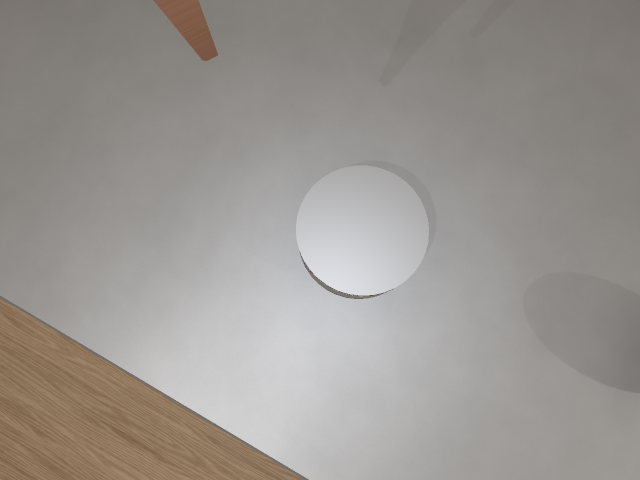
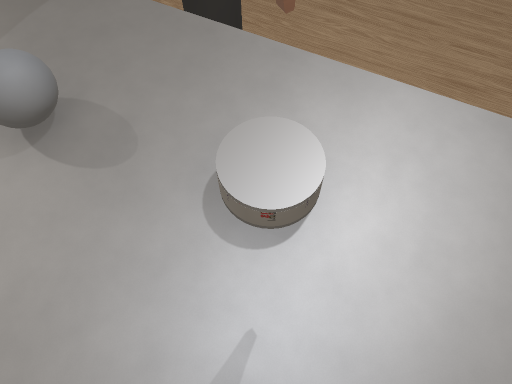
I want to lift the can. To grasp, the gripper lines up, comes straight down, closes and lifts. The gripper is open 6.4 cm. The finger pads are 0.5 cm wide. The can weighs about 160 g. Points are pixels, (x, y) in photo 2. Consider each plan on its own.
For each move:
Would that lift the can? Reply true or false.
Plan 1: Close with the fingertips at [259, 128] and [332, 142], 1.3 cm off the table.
false
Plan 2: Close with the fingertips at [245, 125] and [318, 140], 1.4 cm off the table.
false
